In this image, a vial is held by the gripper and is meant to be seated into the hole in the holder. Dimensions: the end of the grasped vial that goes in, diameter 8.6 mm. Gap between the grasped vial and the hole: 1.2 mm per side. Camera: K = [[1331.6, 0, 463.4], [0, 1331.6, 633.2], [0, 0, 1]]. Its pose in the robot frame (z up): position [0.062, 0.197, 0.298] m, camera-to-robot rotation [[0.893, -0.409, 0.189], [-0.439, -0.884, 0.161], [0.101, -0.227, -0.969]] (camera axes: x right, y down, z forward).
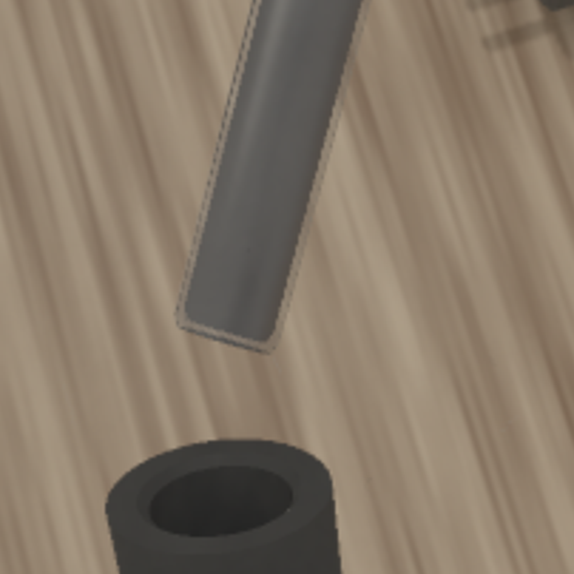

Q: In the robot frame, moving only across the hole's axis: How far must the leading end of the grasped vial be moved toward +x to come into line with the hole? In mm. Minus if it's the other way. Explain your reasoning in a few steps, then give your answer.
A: Move to the right ≈ -2.1 mm, along [0.96, -0.27, -0.01]
Move away from the viewer ≈ -11.5 mm, along [0.20, 0.73, -0.65]
x: -2.1 × 0.96 + -11.5 × 0.2 = -4.3 mm
So: -4.3
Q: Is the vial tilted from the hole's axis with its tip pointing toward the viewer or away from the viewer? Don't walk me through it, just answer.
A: toward
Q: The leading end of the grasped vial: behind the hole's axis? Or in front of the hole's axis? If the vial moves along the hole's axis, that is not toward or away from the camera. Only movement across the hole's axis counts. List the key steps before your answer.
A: Tip at [223, 340], hole at [219, 492]
Gap along the axis ≈ 7.2 mm
Pushed straight in, it lands at [235, 421]
Its miss has a component of 68.7 px away from the viewer
Scale that way ≈ 5.98 px/mm
Offset = 68.7 / 5.98 = 11.5 mm
So: behind
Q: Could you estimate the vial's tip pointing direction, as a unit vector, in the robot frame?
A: [-0.60, -0.66, -0.45]
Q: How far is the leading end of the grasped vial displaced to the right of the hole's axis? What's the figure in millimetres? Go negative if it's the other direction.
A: 2.1
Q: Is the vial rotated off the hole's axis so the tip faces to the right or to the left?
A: left
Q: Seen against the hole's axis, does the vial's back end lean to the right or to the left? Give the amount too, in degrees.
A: 23° right
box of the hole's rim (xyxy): [147, 457, 291, 531]
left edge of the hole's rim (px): [147, 502]
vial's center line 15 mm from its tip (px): [272, 152]
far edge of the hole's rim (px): [215, 458]
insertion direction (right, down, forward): [0.03, 0.80, 0.60]
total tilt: 30°
